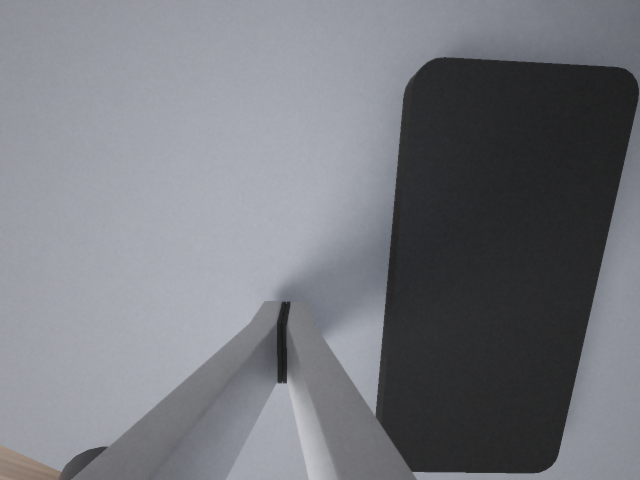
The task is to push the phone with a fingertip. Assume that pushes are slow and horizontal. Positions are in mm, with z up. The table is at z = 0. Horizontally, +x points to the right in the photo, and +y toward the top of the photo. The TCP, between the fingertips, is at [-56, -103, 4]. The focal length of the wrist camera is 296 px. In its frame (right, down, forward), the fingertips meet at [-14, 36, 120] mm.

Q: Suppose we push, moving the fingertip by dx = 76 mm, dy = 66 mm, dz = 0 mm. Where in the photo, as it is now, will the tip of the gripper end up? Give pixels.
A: [487, 161]

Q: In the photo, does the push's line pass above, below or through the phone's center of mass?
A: Above it

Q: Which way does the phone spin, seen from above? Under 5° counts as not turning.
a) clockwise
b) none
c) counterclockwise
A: a
